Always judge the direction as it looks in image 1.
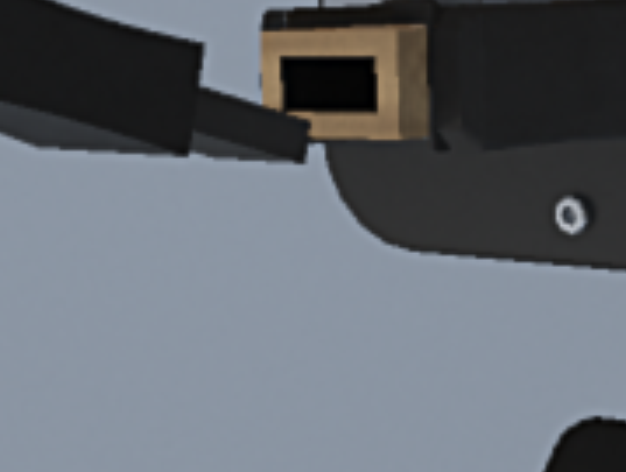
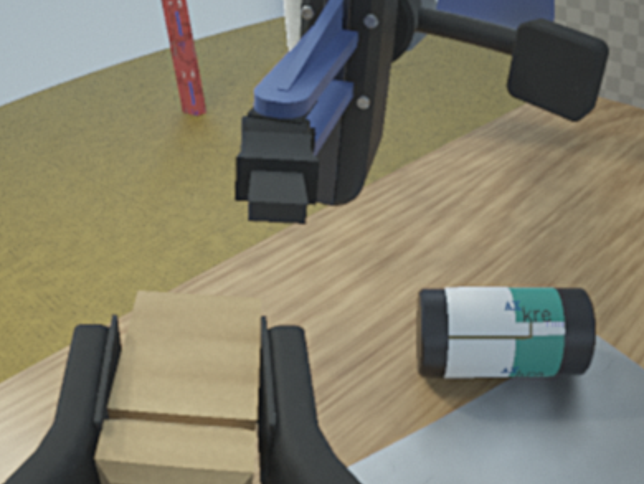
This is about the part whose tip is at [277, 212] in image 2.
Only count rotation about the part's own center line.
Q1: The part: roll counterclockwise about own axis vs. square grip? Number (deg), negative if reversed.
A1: +1
